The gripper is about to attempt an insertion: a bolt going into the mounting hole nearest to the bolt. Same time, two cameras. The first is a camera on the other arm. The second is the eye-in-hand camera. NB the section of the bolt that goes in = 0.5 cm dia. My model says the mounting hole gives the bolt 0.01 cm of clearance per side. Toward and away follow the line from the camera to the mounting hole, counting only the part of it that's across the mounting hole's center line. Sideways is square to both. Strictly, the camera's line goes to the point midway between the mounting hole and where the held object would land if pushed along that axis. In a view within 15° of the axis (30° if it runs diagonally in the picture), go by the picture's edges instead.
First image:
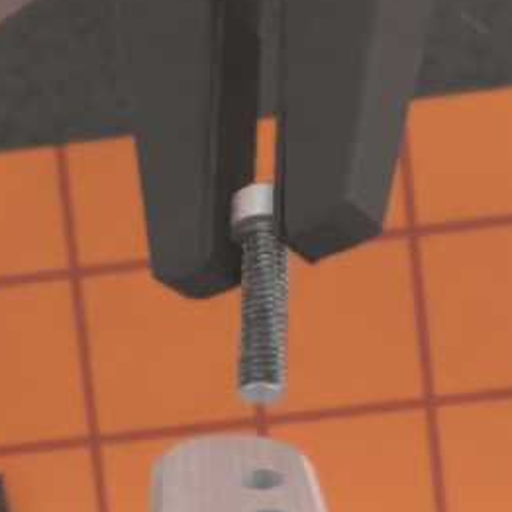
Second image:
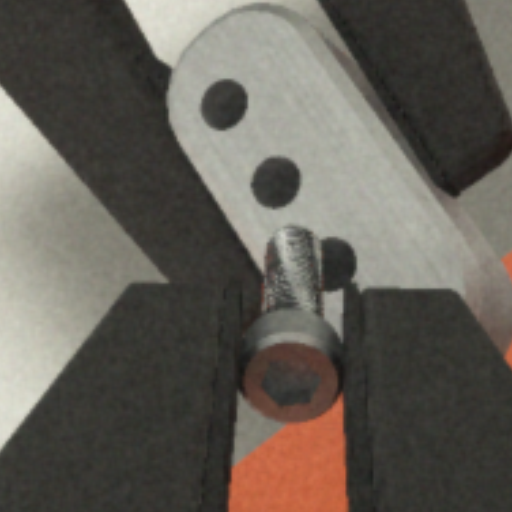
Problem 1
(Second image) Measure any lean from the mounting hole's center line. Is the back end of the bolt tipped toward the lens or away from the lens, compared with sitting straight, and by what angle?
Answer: Toward the lens, 34°
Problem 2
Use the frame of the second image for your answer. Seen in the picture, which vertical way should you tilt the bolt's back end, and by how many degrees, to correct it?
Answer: Up, 24°
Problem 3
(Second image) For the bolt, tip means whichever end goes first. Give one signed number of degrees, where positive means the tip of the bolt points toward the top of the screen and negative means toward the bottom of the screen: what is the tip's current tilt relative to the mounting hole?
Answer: 24
